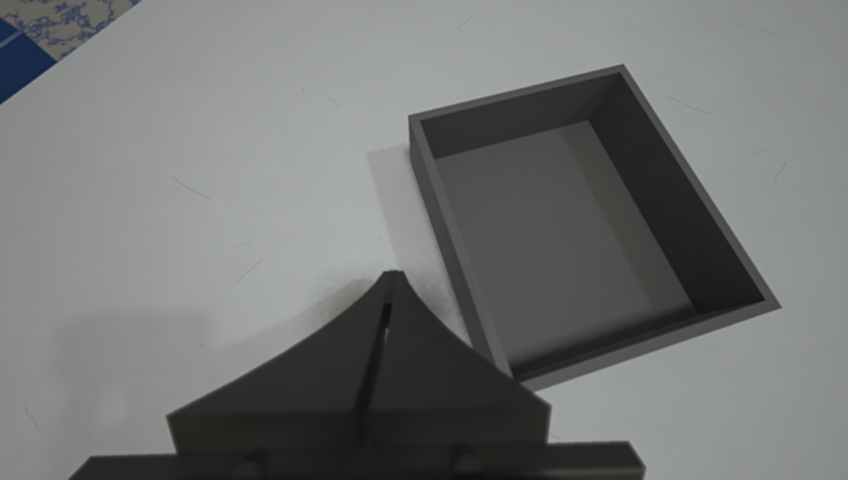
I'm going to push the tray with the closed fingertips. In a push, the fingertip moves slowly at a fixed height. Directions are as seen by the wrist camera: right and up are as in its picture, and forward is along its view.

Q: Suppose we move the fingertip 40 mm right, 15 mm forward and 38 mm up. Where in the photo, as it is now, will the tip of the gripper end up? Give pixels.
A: (487, 192)

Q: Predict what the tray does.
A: It slides, and turns clockwise by about 10° (seen from above).

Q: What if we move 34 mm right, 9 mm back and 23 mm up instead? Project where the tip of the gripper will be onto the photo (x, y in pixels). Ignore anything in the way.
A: (480, 221)
